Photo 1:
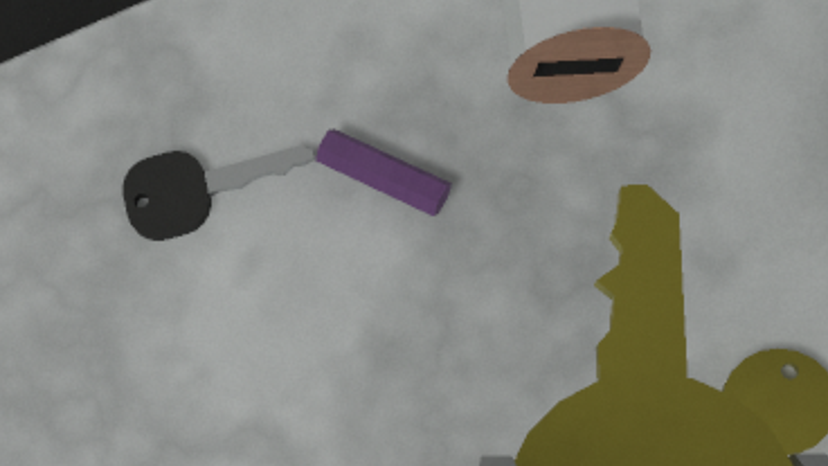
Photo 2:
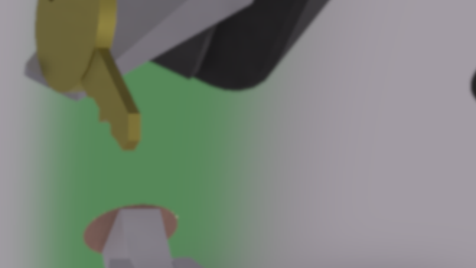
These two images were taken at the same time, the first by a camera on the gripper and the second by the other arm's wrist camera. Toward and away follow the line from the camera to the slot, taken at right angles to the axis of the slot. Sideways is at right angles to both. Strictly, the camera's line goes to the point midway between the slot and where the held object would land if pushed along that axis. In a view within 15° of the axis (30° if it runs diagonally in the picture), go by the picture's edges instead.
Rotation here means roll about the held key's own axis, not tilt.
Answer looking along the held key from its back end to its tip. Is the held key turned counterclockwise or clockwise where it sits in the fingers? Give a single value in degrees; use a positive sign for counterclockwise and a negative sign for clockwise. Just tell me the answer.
9.0
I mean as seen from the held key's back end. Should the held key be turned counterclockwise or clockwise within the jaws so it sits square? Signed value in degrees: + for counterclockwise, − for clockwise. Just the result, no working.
-9.0
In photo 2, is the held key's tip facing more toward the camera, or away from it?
Toward
